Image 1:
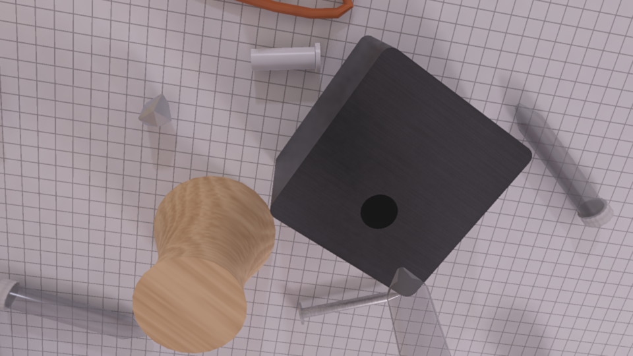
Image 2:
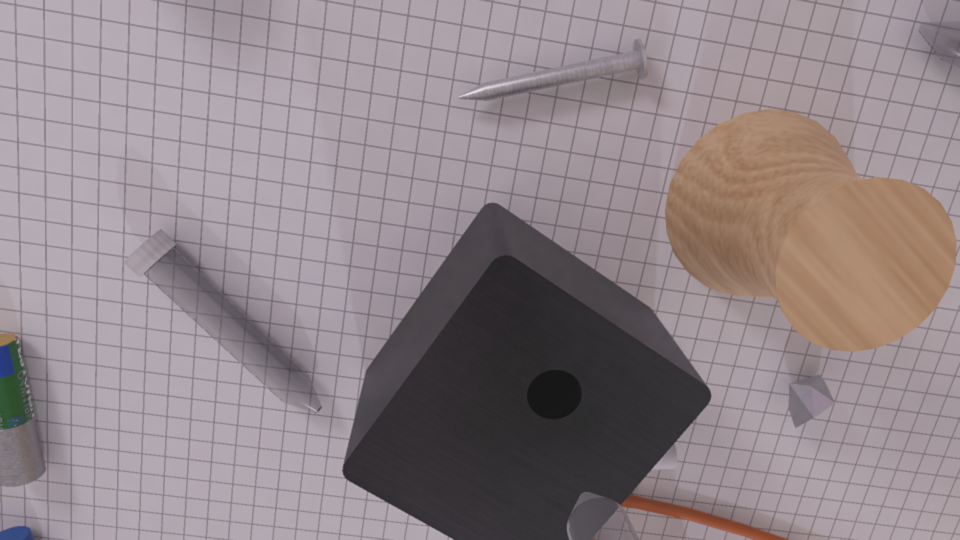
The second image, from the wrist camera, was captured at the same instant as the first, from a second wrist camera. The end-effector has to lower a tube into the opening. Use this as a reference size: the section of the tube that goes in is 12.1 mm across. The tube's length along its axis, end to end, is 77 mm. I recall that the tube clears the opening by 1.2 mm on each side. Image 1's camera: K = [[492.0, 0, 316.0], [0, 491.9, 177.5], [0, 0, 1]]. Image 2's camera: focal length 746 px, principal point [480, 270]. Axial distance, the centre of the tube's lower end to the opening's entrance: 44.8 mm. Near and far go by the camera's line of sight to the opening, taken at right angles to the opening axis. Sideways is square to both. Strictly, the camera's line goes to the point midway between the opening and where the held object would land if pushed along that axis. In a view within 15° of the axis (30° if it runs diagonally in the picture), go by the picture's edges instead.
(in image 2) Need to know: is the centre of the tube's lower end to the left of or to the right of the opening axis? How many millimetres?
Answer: 0 mm
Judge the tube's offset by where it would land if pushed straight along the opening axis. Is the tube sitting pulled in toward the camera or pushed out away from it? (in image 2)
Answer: Pushed out away from the camera, 1 mm.
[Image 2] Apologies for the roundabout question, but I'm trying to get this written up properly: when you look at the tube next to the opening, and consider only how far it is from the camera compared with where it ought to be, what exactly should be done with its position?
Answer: Move it closer to the camera
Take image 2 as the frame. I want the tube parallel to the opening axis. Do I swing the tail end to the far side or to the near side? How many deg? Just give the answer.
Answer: far side, 6°
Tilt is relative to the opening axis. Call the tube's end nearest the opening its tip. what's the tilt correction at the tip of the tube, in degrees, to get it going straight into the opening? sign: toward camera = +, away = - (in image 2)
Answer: +6°
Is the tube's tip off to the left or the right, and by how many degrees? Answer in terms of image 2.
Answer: The left, 3°
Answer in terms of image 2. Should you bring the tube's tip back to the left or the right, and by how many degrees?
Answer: The right, 3°
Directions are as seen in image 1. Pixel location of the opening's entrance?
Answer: [379, 211]
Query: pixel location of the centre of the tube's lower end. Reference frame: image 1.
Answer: [401, 271]
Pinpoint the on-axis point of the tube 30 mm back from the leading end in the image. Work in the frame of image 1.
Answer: [422, 347]
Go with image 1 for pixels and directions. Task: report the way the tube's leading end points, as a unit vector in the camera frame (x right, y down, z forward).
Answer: [-0.02, -0.45, 0.89]
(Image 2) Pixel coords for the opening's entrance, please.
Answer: [554, 394]
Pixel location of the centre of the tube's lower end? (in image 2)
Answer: [586, 498]
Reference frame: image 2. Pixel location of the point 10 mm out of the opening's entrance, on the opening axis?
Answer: [559, 413]
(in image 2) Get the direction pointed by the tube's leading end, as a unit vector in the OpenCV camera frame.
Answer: [-0.07, -0.19, 0.98]
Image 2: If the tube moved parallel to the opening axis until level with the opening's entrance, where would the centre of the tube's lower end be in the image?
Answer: [556, 396]
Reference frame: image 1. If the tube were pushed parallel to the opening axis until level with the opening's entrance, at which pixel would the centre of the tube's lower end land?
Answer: [377, 210]
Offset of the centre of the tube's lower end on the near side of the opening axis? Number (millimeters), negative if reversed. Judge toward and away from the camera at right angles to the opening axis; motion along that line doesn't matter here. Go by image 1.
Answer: 1
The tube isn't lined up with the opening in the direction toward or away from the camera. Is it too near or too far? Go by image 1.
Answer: Too near
